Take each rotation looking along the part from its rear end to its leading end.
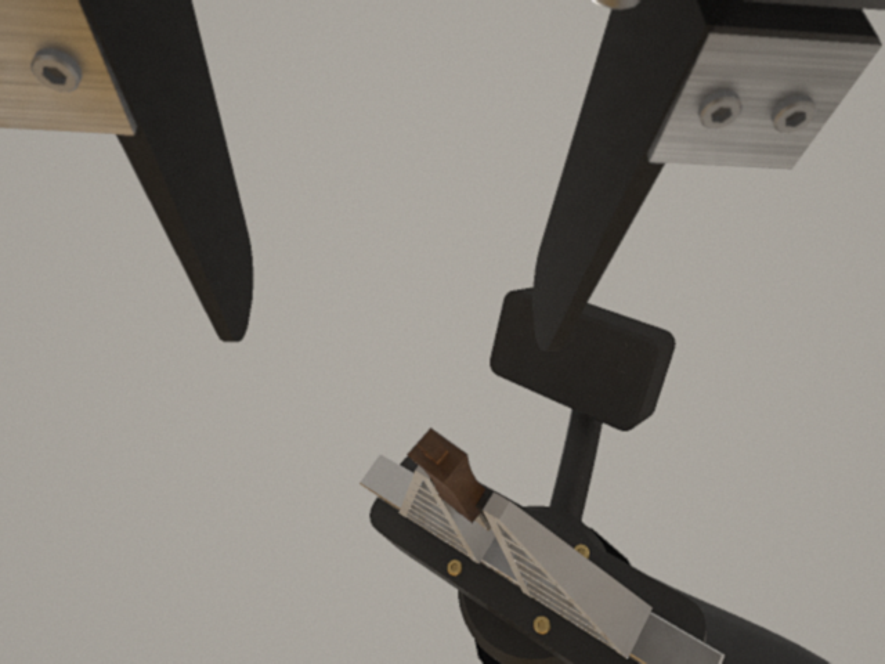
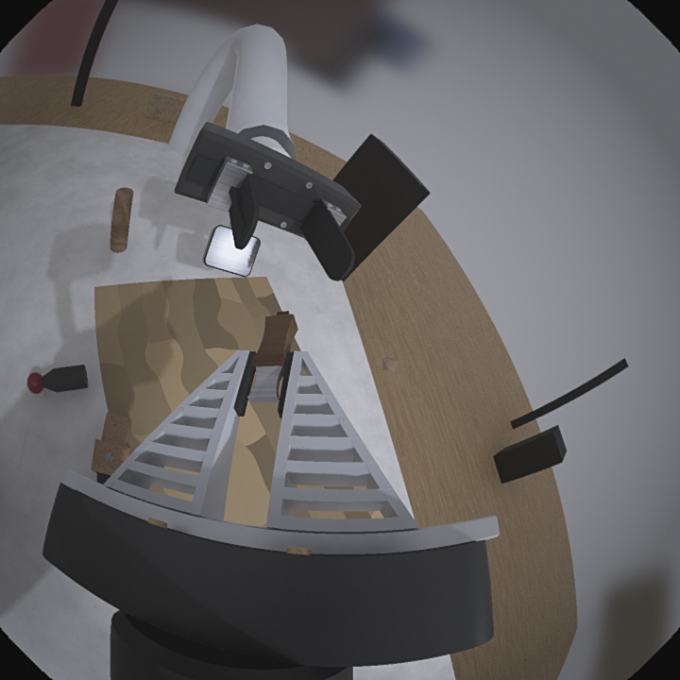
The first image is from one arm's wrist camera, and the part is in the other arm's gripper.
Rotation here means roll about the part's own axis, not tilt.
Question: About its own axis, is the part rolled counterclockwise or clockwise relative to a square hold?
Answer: Counterclockwise
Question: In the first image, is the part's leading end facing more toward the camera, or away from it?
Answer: Toward
